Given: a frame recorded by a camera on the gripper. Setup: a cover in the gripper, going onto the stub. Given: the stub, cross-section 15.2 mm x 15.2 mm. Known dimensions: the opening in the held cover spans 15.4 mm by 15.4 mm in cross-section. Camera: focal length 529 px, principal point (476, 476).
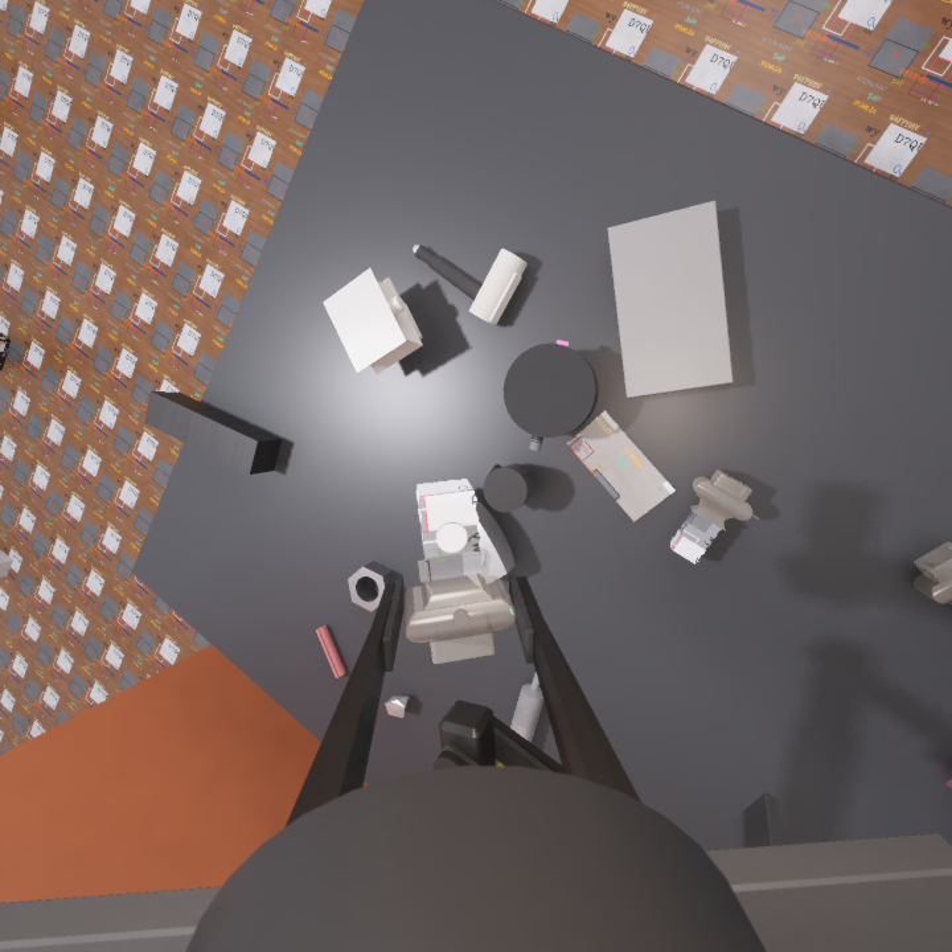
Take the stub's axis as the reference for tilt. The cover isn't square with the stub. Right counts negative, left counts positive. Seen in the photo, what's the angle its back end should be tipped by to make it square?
-2°
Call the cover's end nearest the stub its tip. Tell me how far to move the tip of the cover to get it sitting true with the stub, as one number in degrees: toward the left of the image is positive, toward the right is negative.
2°
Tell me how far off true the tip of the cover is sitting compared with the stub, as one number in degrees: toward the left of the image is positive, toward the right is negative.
-2°
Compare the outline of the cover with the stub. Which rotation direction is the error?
Counterclockwise
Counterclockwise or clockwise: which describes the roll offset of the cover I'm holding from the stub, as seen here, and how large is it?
Counterclockwise, 32°.
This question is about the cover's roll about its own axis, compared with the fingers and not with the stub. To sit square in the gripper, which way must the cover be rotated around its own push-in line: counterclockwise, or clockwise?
It must be rotated clockwise, by 6 degrees.
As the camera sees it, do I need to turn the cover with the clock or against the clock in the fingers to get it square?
with
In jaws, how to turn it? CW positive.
+6°
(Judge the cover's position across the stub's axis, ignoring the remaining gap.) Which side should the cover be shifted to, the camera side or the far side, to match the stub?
The camera side, 10.8 mm.
